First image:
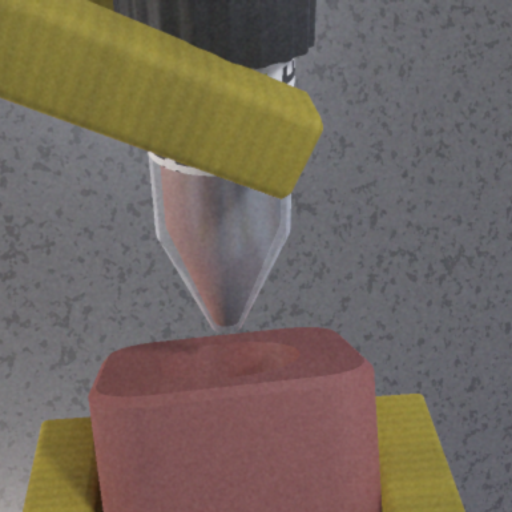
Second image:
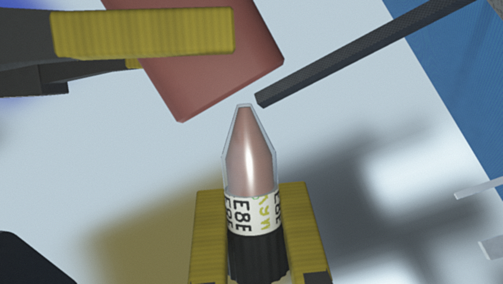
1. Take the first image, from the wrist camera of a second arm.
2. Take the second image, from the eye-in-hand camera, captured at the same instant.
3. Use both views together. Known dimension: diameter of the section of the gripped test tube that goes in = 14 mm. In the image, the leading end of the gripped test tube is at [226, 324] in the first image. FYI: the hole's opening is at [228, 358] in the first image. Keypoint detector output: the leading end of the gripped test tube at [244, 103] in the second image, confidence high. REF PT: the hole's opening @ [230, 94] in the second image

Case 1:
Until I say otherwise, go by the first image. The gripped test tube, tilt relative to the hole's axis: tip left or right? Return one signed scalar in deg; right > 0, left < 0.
-3

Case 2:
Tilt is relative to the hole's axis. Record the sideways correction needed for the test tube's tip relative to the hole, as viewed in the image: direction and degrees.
Right, 3°
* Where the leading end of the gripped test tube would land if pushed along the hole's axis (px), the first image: [229, 354]
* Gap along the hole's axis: 3.6 mm

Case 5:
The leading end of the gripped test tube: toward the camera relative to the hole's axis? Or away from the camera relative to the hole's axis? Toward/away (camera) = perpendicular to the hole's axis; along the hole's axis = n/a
Away
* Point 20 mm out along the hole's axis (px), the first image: [211, 178]

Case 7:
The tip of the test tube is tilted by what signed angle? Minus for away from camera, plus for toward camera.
-25°
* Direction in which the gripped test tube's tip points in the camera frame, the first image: [0.01, 0.81, 0.58]
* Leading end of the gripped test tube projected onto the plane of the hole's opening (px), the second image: [236, 91]
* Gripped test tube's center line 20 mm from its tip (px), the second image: [250, 181]
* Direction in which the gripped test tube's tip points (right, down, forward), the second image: [-0.08, -0.97, -0.21]
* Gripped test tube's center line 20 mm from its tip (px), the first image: [220, 160]
